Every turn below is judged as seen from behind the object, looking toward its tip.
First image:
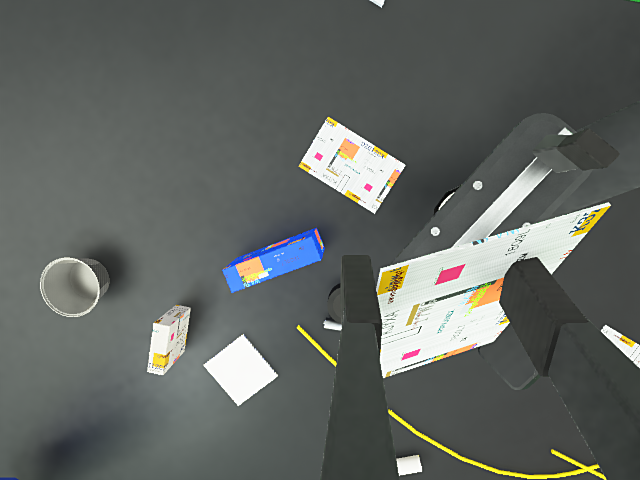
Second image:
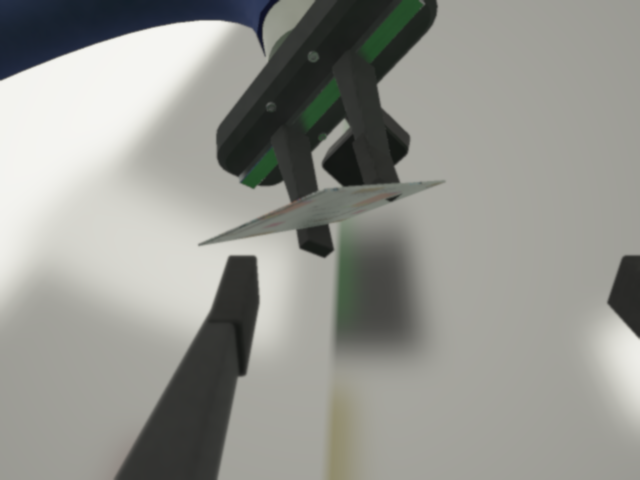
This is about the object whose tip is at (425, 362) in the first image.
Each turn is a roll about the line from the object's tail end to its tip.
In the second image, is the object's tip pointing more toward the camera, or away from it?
toward

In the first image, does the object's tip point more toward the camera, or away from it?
away

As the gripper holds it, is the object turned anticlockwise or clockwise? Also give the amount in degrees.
18° anticlockwise
